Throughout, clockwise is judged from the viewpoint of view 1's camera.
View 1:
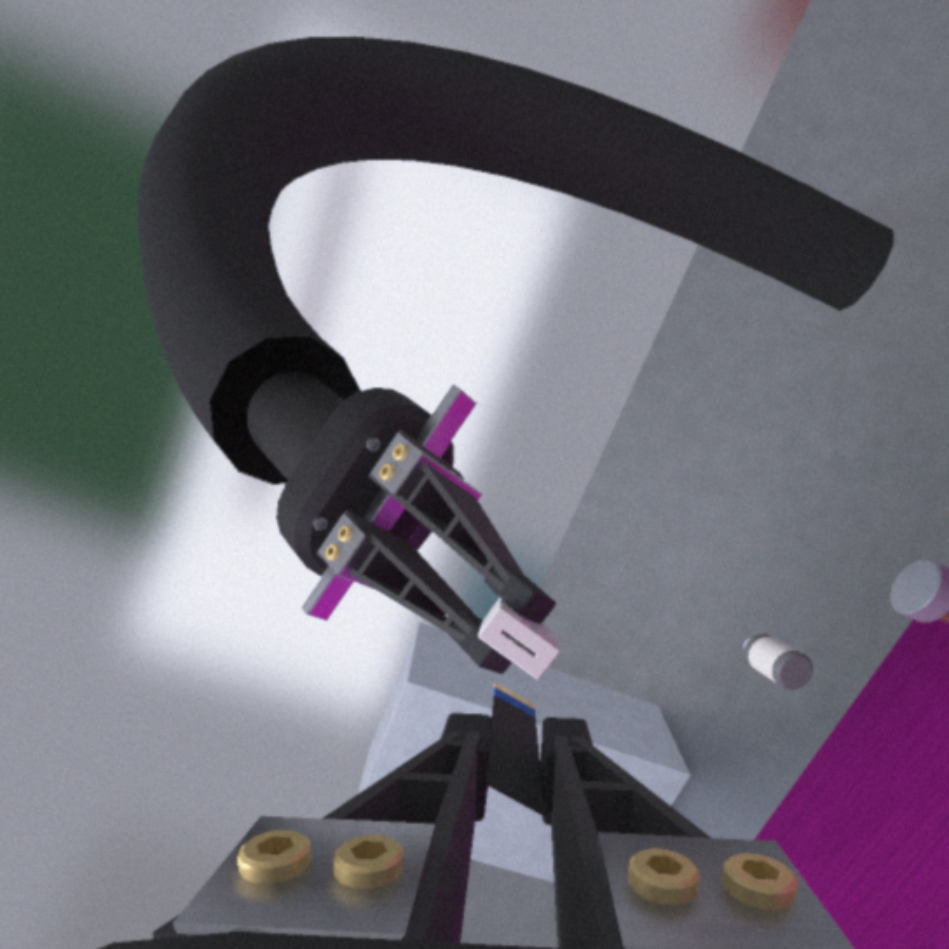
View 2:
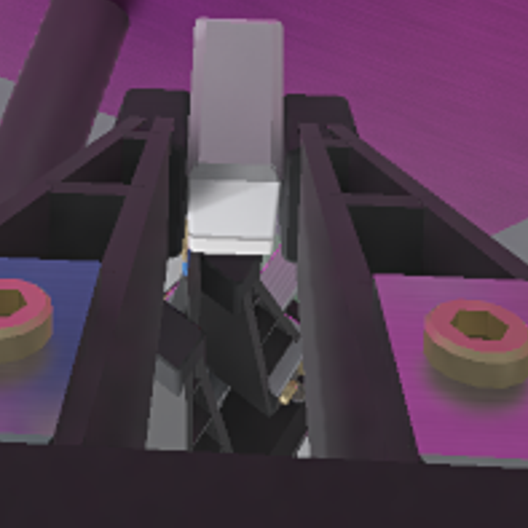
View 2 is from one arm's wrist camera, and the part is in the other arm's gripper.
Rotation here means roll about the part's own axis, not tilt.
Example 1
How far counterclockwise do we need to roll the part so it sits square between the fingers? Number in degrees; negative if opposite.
28

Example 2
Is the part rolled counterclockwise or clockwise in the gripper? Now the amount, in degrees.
28° clockwise
